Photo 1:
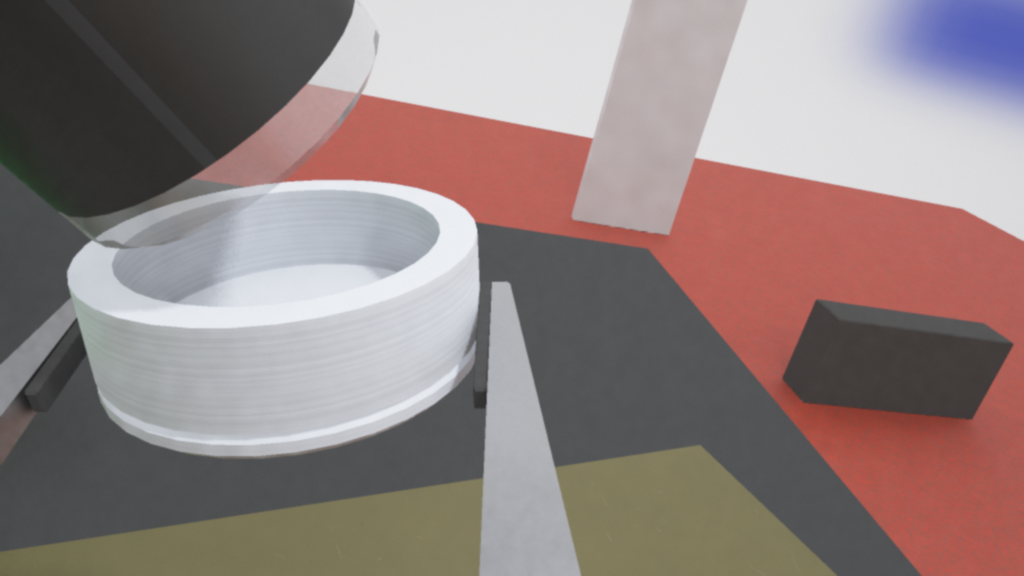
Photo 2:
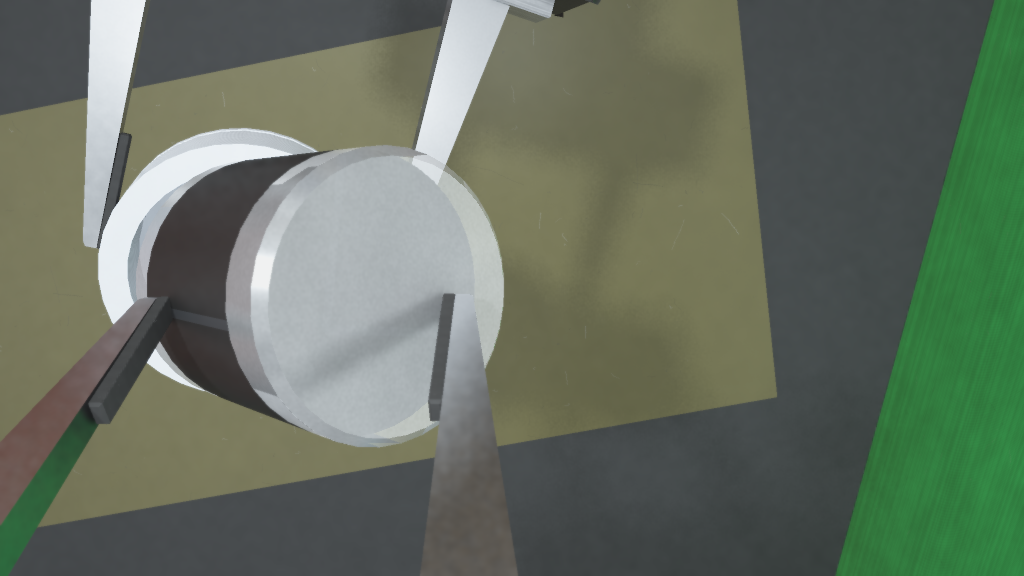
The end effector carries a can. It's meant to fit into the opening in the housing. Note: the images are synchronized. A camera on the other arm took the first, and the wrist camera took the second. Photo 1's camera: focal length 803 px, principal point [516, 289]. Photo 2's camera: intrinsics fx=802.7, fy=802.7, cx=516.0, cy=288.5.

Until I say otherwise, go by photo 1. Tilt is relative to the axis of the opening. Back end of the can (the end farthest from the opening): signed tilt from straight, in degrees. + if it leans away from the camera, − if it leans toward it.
-13.4°

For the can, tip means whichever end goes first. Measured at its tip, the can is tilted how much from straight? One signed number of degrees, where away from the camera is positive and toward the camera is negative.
+13.4°

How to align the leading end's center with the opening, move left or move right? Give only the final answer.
Right

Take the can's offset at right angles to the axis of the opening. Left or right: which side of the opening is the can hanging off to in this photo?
left

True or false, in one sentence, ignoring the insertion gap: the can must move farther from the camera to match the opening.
True, it must move farther from the camera.

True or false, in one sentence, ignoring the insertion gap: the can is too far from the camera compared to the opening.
False, it is not too far from the camera.

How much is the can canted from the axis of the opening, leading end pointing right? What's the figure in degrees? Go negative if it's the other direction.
+29.6

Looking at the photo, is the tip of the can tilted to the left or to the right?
To the right.
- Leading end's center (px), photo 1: [235, 124]
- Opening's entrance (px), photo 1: [283, 238]
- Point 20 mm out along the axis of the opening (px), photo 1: [266, 128]
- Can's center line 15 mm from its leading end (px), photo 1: [169, 47]
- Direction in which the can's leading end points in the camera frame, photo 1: [0.42, 0.61, 0.67]
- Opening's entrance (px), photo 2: [245, 277]
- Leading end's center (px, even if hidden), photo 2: [257, 280]
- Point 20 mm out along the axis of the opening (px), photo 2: [241, 305]
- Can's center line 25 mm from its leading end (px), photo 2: [310, 287]
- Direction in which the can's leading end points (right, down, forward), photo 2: [-0.69, -0.06, 0.72]
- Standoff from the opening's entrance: 22.8 mm
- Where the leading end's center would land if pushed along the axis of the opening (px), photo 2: [260, 250]
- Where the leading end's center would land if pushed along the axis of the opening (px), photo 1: [257, 255]
